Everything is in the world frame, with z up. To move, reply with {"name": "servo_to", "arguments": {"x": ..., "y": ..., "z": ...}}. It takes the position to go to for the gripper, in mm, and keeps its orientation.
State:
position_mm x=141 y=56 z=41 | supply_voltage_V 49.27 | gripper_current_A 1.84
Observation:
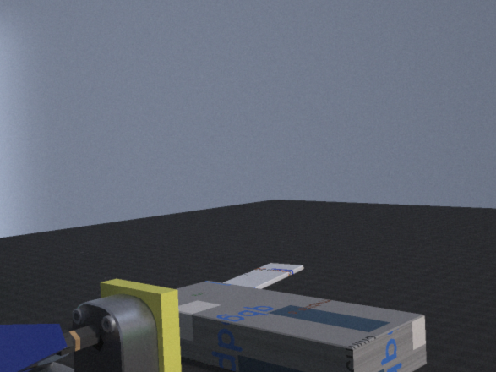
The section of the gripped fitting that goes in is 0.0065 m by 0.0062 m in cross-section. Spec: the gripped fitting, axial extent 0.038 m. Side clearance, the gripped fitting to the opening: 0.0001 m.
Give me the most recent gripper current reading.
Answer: 1.84 A
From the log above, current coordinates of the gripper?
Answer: x=141 y=56 z=41
